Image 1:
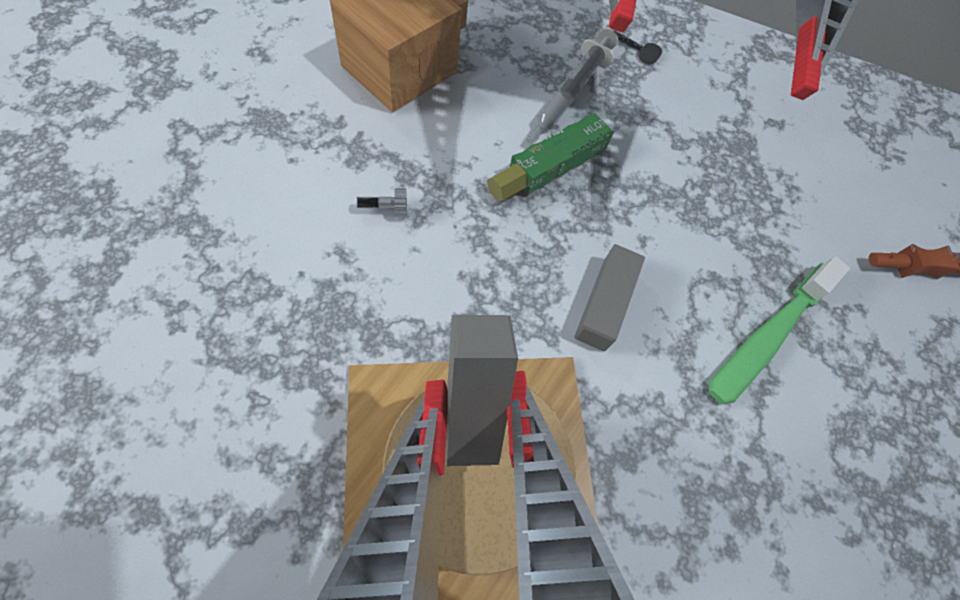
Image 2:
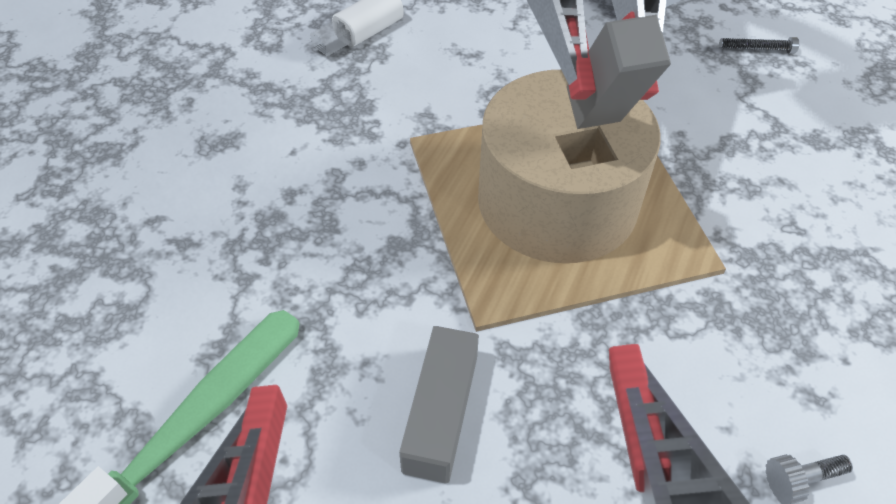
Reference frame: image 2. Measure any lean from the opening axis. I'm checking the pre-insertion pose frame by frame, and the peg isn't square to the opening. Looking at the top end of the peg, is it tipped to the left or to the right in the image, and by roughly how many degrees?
To the right, about 11°

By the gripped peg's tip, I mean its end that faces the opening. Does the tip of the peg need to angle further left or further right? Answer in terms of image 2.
Further right

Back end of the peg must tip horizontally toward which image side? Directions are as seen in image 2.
Left

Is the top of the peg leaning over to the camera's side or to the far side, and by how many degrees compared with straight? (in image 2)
To the camera's side, 24 degrees.

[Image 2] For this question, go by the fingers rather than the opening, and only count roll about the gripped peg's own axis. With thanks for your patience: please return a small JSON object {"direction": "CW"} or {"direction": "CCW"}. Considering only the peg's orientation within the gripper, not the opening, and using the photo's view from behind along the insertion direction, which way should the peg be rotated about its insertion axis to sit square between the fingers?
{"direction": "CW"}

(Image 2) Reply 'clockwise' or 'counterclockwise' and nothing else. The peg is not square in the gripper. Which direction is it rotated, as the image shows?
counterclockwise

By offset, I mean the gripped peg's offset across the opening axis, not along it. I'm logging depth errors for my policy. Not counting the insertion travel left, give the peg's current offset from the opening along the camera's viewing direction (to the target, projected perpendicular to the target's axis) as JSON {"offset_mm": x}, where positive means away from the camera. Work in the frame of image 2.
{"offset_mm": 6.9}

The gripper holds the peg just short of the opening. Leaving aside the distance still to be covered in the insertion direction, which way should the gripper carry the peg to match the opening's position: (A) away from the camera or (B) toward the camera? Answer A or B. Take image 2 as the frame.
B

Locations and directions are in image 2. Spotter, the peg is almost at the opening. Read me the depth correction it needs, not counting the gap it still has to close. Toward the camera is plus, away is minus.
+6.9 mm
